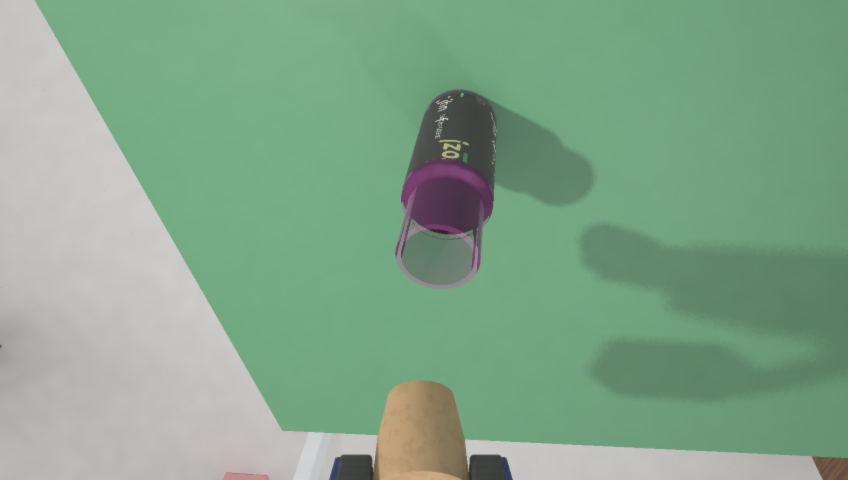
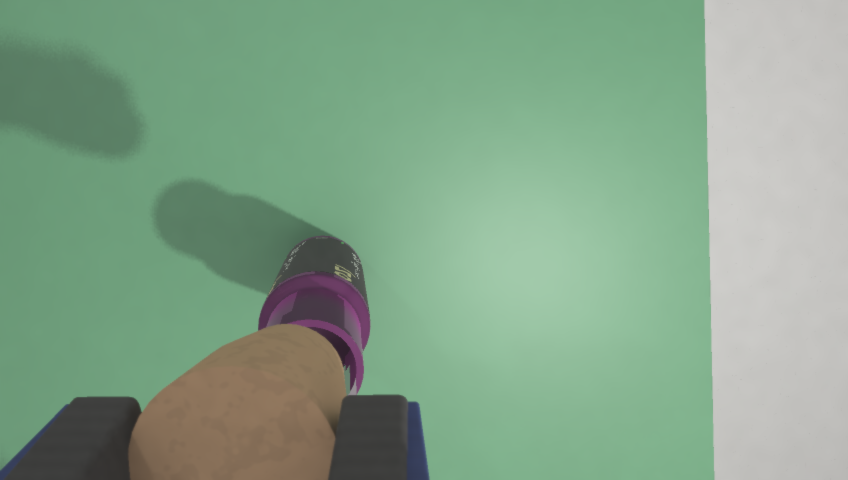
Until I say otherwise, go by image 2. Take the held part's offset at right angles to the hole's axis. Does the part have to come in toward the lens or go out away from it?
out
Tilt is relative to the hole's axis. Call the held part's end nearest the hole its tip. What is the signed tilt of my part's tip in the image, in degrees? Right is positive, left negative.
8°
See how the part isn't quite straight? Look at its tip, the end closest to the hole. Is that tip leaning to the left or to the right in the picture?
Right
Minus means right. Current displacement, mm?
3.8 mm
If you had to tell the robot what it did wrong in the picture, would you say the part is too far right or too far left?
I'd say it's too far left.
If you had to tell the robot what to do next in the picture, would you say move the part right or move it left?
I'd say move it right.
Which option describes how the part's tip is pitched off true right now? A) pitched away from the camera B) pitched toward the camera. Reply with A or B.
A
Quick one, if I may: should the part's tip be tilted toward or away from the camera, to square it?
Toward
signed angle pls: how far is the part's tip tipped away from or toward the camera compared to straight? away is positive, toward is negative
+2°
